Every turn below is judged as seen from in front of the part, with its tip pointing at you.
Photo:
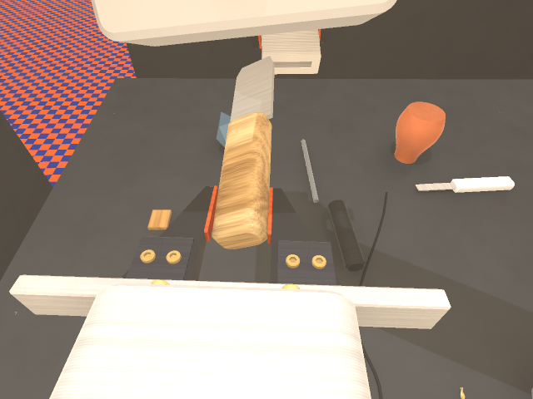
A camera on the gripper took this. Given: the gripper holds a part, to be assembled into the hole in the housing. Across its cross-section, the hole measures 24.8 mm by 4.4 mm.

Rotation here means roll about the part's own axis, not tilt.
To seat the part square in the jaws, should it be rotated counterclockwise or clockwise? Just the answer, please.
counterclockwise
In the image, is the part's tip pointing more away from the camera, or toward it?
away
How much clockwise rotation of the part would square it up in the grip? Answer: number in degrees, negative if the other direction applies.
-26.3
